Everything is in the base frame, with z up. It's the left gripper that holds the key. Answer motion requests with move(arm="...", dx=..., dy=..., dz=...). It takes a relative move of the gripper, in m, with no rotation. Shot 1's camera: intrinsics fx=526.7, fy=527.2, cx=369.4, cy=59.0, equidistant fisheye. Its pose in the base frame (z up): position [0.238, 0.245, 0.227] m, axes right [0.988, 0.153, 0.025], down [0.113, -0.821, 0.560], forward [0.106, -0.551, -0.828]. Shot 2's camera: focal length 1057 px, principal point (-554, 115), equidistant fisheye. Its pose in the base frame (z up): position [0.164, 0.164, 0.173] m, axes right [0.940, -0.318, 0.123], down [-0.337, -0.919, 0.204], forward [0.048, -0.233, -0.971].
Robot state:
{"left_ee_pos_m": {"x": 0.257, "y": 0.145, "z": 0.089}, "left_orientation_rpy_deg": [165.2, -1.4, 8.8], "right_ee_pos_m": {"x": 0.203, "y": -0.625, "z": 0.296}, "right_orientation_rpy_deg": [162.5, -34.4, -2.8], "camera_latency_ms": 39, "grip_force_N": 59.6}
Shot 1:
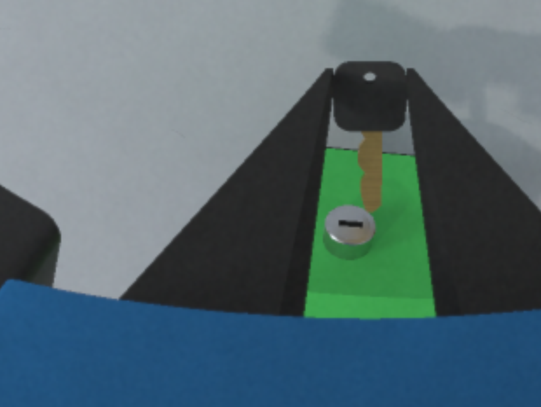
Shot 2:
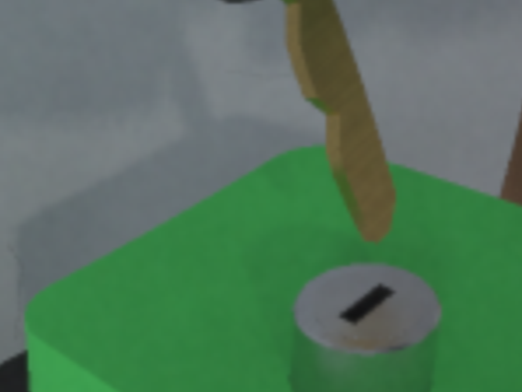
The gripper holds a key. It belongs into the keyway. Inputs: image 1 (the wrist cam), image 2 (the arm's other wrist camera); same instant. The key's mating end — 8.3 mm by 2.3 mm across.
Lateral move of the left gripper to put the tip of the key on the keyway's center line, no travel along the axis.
move(arm="left", dx=-0.006, dy=0.000, dz=0.003)
